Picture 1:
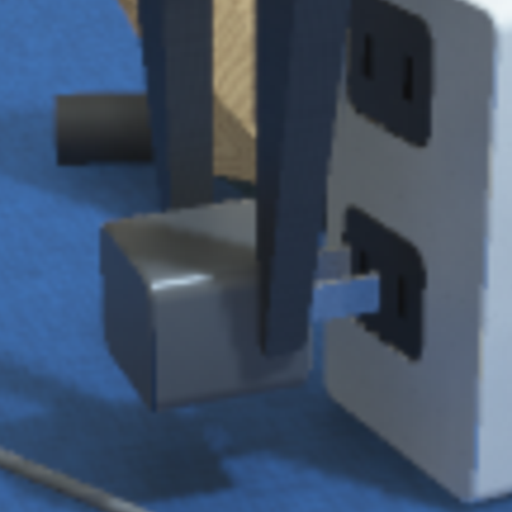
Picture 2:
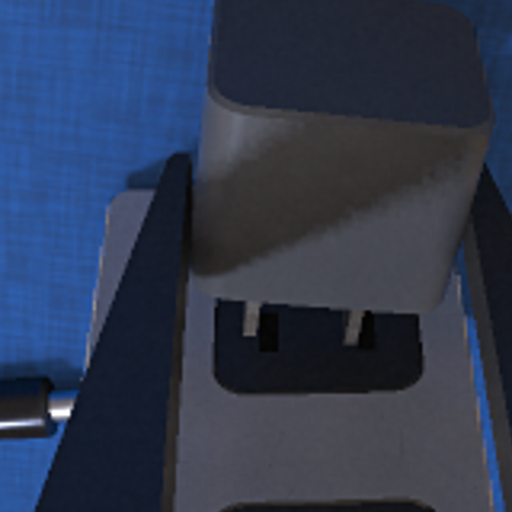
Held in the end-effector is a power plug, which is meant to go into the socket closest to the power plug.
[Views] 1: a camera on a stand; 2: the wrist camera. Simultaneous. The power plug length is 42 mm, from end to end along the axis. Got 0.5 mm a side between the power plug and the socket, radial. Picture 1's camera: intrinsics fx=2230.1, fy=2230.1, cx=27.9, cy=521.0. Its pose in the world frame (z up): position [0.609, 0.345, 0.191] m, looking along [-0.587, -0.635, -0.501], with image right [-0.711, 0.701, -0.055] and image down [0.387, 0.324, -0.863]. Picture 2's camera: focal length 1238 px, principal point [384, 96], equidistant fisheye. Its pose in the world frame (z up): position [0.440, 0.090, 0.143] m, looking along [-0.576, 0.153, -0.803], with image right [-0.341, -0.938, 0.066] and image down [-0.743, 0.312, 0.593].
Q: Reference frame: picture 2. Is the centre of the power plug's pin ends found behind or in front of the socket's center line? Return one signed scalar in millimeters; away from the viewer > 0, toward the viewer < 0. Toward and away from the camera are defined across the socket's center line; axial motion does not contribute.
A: -3.2
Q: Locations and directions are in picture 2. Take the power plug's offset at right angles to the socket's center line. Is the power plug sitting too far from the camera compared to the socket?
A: No
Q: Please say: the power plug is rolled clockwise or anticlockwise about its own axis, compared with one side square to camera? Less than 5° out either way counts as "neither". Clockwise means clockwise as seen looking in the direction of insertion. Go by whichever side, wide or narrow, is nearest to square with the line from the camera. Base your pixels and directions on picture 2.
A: Anticlockwise
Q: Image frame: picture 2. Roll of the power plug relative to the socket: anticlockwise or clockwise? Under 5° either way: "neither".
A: neither
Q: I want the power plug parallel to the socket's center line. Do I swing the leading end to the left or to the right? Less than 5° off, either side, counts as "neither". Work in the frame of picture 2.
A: Right
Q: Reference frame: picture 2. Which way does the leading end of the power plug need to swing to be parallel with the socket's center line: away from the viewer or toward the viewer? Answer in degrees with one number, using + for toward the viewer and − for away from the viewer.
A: 0
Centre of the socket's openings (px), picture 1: [382, 283]
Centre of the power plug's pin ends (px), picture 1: [364, 276]
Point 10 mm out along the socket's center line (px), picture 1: [330, 295]
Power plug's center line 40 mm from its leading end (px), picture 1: [137, 314]
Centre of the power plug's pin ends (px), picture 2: [299, 323]
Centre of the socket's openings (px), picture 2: [317, 330]
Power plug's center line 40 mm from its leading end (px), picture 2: [347, 66]
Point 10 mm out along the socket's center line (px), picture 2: [316, 277]
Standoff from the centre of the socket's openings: 4.8 mm
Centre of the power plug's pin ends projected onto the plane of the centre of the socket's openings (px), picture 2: [299, 349]
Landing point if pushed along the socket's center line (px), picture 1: [389, 271]
